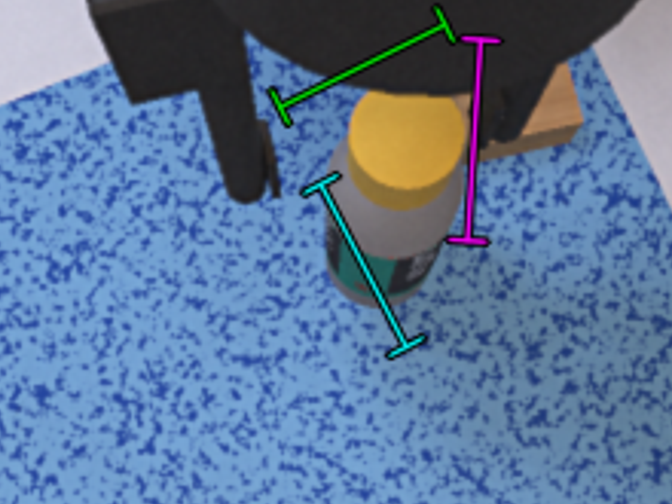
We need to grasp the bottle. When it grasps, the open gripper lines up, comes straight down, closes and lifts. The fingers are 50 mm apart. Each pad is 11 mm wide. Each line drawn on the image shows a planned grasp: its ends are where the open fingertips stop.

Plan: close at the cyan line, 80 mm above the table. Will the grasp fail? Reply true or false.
true
